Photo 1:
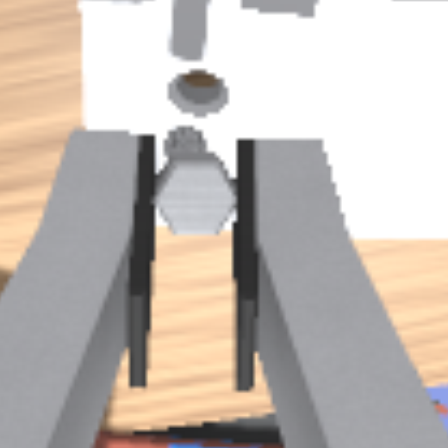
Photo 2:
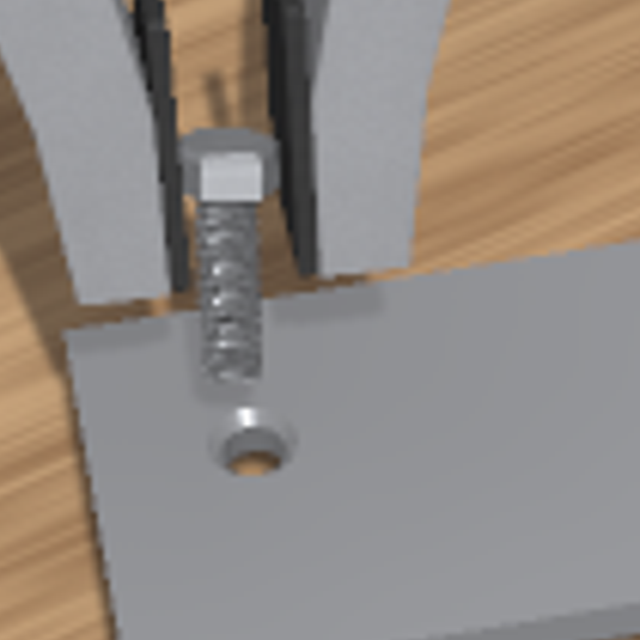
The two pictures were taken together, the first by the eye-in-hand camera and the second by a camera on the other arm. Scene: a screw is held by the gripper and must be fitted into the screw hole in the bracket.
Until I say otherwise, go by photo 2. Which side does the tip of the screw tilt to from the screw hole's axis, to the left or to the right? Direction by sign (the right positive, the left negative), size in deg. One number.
-5

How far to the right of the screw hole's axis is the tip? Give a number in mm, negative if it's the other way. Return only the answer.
-1.1

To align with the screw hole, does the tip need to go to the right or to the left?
right

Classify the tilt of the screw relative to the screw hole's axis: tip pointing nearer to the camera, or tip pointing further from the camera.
nearer

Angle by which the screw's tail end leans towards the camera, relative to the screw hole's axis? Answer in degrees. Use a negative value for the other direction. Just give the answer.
-27

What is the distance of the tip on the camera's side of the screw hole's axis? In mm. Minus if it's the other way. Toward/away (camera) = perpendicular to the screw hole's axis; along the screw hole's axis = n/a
+0.4
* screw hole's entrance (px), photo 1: [198, 93]
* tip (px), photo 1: [185, 145]
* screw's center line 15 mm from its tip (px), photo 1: [192, 180]
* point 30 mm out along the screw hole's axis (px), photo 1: [182, 255]
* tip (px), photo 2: [232, 375]
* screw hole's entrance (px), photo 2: [252, 442]
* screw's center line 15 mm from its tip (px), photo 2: [226, 219]
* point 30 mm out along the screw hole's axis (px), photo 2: [223, 217]
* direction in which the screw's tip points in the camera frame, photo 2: [-0.02, 0.85, 0.52]
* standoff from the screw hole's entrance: 10.1 mm
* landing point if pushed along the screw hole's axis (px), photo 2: [242, 446]
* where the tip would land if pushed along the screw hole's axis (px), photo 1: [191, 94]

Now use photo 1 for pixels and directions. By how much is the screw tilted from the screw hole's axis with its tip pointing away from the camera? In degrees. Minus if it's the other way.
+27
